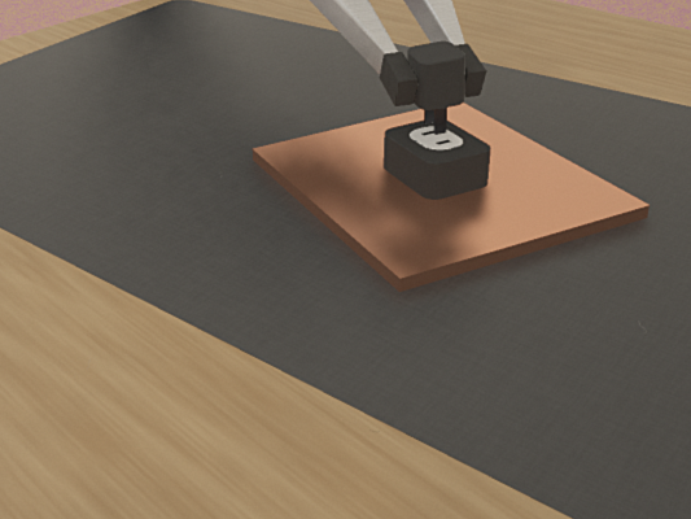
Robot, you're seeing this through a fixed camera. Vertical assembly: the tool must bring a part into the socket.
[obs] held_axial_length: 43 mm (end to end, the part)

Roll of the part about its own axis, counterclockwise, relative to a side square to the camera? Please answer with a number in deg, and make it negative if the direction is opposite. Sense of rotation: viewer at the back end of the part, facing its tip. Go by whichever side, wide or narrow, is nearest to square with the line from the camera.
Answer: 24
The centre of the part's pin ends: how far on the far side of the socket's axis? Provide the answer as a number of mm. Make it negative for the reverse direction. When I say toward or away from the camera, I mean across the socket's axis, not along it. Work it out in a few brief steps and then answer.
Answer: Tip at (435, 128), socket at (435, 137)
Gap along the axis ≈ 4.0 mm
Pushed straight in, it lands at (434, 135)
Its miss has a component of 2.2 px away from the camera
Scale that way ≈ 0.82 px/mm
Offset = 2.2 / 0.82 = 2.7 mm
Final answer: 2.7
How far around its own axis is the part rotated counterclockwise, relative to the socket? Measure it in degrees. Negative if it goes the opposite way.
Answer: -12
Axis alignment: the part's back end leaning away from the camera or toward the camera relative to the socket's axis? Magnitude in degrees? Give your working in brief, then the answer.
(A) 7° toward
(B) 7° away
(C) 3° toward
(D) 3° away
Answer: If it were straight, the part would be seen about 65° from end-on
It's seen about 62° from end-on
Its back end leans 65 - 62 = 3° toward the camera, so its tip points away from the camera
Final answer: C
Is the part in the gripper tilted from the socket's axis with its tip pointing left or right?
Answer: Right
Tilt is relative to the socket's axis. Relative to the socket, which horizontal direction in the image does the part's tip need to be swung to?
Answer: Left
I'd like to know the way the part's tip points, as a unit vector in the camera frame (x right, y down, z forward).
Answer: [0.12, 0.88, 0.47]
